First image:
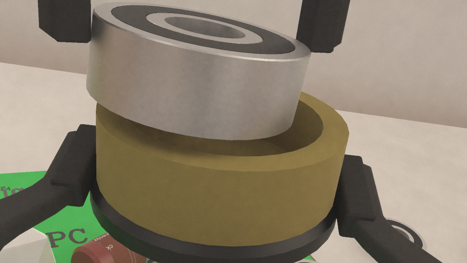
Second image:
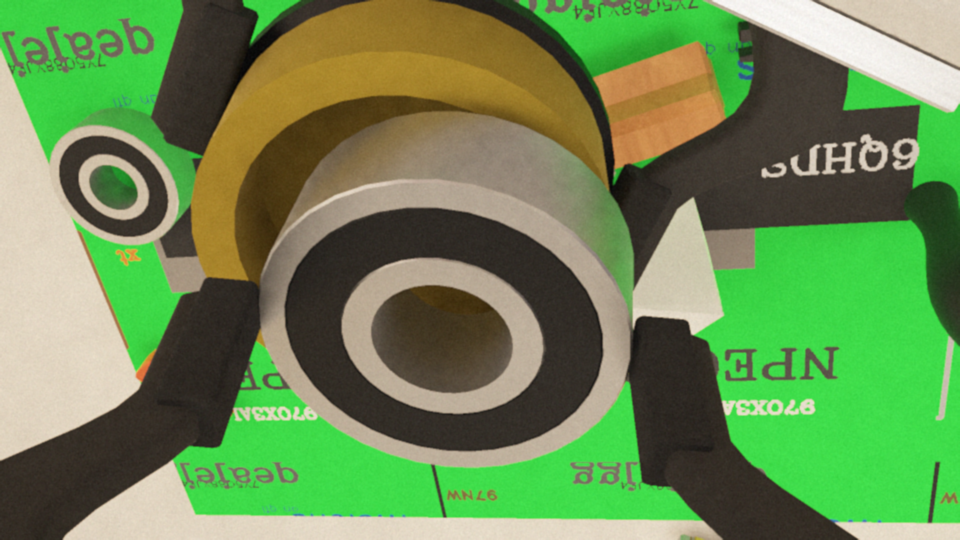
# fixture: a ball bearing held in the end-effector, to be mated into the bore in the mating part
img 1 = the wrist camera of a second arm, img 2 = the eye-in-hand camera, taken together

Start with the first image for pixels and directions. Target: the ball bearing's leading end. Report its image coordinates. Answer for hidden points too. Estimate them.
[192, 96]
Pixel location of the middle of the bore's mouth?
[224, 110]
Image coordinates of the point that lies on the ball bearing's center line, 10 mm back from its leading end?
[200, 53]
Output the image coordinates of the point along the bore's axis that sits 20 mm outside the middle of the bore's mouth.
[233, 25]
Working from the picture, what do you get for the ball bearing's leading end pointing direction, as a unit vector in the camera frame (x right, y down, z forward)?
[-0.20, 0.91, 0.36]
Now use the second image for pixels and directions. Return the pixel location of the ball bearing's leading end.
[460, 264]
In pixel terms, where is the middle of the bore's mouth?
[403, 247]
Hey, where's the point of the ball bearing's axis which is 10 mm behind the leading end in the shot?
[448, 311]
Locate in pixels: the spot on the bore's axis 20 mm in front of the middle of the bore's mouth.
[387, 344]
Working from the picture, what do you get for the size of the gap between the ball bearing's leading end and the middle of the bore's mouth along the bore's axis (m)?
0.0038
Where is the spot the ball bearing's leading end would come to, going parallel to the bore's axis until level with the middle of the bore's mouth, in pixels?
[461, 247]
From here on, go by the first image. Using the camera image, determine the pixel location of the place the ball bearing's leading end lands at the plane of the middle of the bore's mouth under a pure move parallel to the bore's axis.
[191, 111]
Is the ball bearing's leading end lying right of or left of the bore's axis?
left
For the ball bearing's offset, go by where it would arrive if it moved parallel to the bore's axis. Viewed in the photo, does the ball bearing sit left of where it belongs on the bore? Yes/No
Yes
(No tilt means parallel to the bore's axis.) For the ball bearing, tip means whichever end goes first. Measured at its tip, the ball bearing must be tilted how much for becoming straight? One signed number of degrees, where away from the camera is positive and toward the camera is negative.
+2°
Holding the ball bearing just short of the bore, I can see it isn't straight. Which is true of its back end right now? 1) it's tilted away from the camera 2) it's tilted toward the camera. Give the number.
1
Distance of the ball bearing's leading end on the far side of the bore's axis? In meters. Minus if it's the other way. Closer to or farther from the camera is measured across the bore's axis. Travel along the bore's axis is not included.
-0.0030
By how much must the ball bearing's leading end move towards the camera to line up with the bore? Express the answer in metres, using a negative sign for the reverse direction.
-0.0030
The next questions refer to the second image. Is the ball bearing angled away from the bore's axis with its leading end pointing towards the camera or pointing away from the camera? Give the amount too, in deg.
1° towards
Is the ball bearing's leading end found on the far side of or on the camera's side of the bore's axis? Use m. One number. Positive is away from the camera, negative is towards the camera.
-0.0011
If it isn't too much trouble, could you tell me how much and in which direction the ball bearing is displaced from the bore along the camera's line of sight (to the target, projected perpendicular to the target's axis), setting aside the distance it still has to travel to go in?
1.1 mm toward the camera
